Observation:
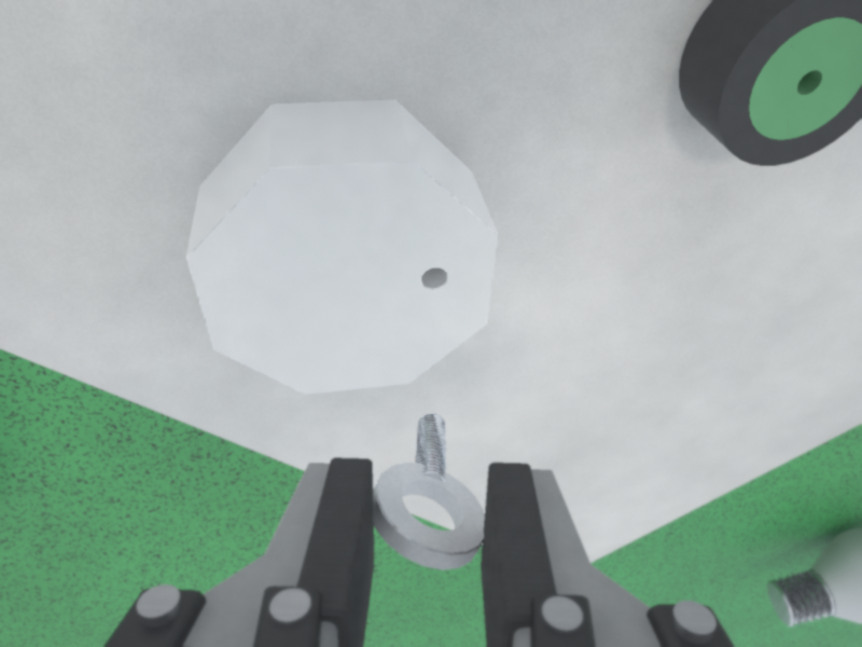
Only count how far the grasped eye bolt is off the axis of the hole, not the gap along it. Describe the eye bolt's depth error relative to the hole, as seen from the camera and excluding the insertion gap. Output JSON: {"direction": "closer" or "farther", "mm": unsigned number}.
{"direction": "farther", "mm": 11.5}

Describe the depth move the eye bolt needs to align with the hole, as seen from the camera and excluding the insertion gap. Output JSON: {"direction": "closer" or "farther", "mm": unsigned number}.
{"direction": "closer", "mm": 11.5}

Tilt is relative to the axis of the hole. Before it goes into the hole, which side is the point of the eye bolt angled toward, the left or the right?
It's angled toward the right.

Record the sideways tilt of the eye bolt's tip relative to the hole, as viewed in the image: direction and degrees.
Right, 7°

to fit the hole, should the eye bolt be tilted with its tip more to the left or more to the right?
left

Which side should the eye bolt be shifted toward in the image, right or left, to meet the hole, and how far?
Right, 8.1 mm

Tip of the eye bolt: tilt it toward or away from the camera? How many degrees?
Toward, 21°
